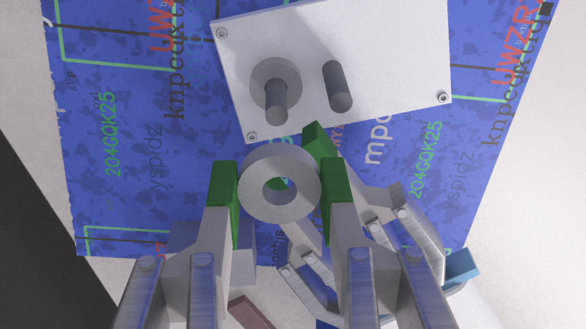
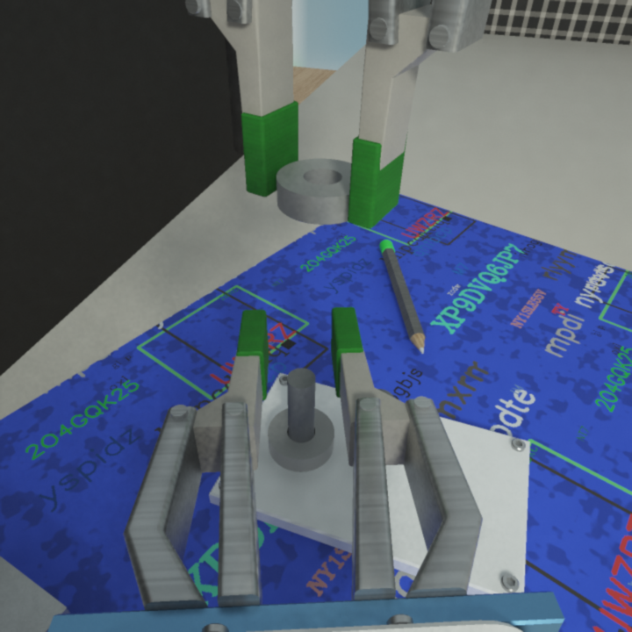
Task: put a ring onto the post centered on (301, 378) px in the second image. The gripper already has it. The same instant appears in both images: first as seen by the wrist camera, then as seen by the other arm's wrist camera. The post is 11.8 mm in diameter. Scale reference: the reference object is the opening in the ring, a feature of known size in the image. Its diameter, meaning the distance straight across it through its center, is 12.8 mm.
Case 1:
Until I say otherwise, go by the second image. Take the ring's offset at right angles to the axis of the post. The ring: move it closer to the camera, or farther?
Closer
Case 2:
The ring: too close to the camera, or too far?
Too far
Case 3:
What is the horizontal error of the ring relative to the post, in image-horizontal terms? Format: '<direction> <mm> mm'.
right 6.6 mm
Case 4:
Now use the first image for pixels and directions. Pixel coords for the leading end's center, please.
(279, 176)
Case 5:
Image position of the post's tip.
(276, 116)
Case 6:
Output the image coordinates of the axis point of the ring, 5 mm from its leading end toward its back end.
(279, 184)
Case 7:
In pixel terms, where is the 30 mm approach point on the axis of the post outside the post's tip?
(277, 146)
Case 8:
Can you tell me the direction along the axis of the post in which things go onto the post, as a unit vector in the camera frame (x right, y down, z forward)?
[-0.04, -0.54, 0.84]
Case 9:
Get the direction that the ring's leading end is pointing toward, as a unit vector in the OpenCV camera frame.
[-0.04, -0.54, 0.84]
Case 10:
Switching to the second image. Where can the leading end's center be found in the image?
(322, 203)
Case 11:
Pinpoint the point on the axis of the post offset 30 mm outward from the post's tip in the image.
(301, 321)
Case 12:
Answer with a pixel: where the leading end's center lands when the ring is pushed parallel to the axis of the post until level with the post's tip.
(317, 360)
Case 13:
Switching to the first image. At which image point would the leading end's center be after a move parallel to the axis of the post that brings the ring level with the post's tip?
(276, 94)
